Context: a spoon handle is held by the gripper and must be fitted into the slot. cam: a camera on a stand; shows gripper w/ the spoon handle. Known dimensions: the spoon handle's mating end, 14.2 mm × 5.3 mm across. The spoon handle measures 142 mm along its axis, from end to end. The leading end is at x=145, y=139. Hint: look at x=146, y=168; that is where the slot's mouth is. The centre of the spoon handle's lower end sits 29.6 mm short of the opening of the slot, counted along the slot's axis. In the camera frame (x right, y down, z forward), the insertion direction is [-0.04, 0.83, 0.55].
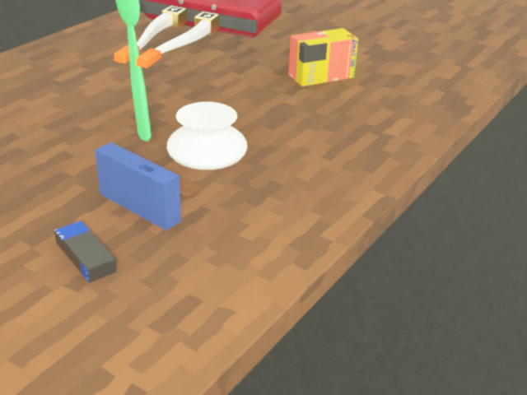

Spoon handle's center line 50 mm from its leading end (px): x=138, y=85
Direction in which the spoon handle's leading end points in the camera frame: [0.03, 0.86, 0.52]
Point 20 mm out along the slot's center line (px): x=145, y=148
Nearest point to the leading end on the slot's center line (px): x=144, y=139
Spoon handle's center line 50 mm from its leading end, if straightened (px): x=141, y=86
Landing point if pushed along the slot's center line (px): x=147, y=168
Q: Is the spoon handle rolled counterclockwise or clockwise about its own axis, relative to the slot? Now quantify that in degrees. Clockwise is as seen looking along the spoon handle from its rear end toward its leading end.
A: Can't tell exactly from this view: somewhere between 21.0 degrees clockwise and 8.0 degrees counterclockwise. I'd look again from closer, or from another side.
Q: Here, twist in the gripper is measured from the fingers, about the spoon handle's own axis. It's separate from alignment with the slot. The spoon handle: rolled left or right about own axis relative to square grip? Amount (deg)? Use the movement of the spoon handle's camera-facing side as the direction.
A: Can't tell exactly from this view: somewhere between 28.0 degrees left and 1.0 degrees right. I'd look again from closer, or from another side.
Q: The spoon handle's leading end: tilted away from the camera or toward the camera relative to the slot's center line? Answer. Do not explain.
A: Toward
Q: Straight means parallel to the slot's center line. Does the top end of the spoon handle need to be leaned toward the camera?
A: Yes
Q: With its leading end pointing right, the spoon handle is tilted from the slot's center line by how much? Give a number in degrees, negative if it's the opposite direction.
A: 3.2
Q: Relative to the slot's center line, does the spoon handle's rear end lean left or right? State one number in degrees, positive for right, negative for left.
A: -3.2
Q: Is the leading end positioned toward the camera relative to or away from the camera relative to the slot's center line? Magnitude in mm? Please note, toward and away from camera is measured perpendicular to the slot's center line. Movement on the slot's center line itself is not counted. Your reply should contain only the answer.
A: Toward, 0.9 mm
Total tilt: 4.5 degrees
